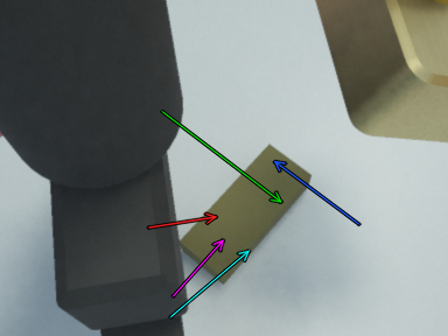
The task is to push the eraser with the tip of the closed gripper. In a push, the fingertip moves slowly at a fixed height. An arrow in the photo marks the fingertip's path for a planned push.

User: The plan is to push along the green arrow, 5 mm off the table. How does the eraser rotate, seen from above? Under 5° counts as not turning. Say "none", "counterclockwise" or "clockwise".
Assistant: clockwise
